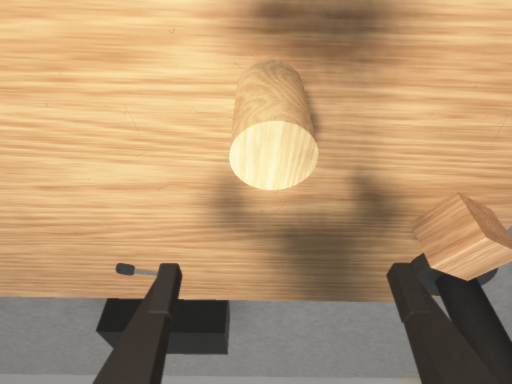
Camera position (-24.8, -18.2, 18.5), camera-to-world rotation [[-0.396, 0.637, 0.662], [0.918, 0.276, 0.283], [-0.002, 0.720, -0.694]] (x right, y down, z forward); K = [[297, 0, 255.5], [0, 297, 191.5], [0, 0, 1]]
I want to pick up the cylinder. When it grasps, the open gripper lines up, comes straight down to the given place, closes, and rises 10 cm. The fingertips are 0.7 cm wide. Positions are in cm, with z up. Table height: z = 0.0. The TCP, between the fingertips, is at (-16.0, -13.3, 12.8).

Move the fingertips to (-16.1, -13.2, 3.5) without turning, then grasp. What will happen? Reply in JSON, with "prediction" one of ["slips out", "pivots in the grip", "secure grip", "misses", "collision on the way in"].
{"prediction": "secure grip"}
